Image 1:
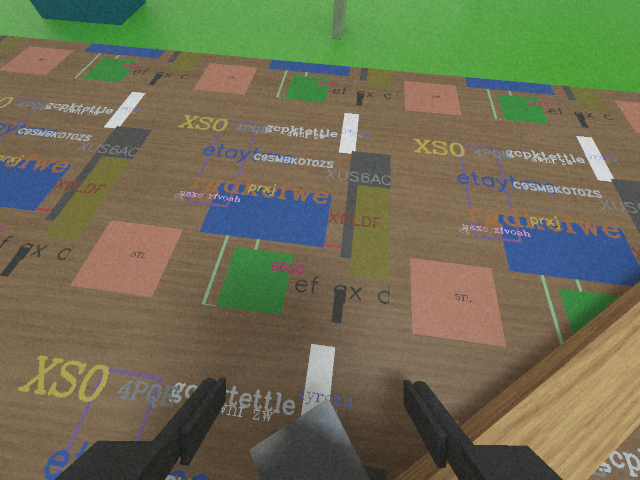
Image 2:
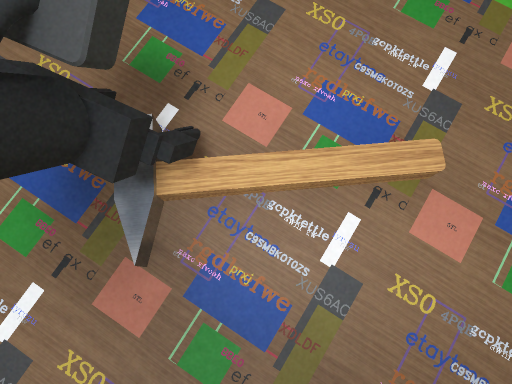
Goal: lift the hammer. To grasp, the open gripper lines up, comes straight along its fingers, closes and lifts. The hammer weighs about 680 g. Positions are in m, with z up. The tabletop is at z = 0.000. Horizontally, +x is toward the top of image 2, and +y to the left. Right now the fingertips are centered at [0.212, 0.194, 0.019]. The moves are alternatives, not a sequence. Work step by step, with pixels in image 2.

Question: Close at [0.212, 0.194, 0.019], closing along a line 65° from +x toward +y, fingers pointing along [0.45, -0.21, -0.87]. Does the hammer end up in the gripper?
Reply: Open fingertips: [115, 97] and [189, 131]
Their height above the table: 0.019 m
Way in: clear.
The fingers overlap it by 0.014 m from their tips.
They meet a corner or a slope.
That's too steep for friction to hold.
Answer: No

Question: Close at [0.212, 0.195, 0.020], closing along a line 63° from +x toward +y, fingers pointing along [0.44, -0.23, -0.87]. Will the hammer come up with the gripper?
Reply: Open fingertips: [114, 96] and [186, 132]
Their height above the table: 0.020 m
Way in: clear.
The fingers overlap it by 0.013 m from their tips.
They meet a corner or a slope.
That's too steep for friction to hold.
Answer: No.

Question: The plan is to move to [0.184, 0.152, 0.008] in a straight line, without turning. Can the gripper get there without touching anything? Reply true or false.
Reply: Path of the gripper's tip: [152, 114] to [205, 152]
Height above the table: 0.019 m to 0.008 m
After 0.018 m, a finger hits the hammer at [119, 116].
Answer: false
